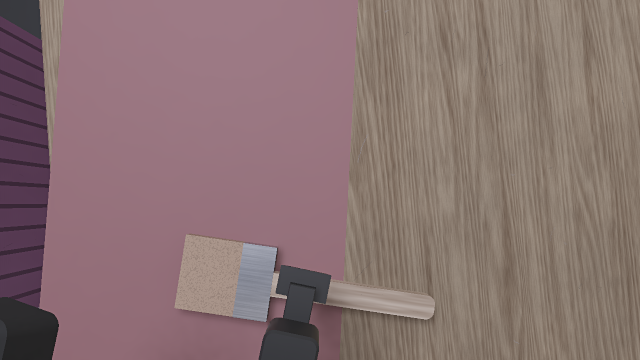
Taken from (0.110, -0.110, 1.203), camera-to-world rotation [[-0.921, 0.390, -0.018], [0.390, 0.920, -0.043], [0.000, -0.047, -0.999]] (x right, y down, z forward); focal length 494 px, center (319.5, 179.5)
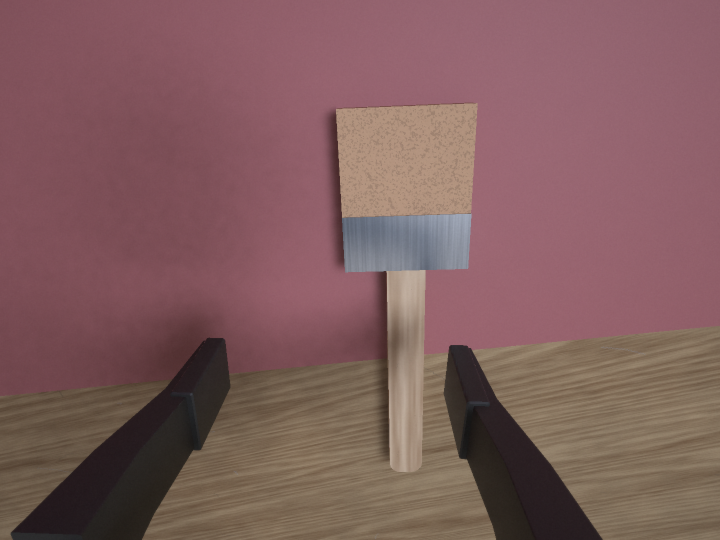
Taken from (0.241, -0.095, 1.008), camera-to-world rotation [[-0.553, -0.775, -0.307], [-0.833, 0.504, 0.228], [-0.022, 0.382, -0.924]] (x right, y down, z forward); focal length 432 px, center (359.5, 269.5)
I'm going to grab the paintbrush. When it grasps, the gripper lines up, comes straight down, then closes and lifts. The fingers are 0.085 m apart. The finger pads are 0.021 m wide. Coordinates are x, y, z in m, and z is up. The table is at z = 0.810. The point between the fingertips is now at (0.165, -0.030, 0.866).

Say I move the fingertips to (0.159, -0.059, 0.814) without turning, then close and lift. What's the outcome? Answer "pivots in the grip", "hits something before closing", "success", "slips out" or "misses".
success

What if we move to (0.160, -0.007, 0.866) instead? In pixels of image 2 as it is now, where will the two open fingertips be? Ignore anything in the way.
(192, 399) and (401, 405)

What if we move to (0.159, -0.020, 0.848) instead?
(232, 360) and (425, 366)

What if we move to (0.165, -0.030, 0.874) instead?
(222, 375) and (449, 382)

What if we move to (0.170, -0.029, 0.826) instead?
(245, 308) and (424, 313)

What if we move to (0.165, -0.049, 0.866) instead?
(265, 341) and (489, 347)

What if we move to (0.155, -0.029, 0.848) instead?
(253, 355) and (447, 361)

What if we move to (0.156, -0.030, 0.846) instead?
(255, 351) and (448, 357)

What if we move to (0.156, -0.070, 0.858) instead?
(326, 322) and (542, 329)
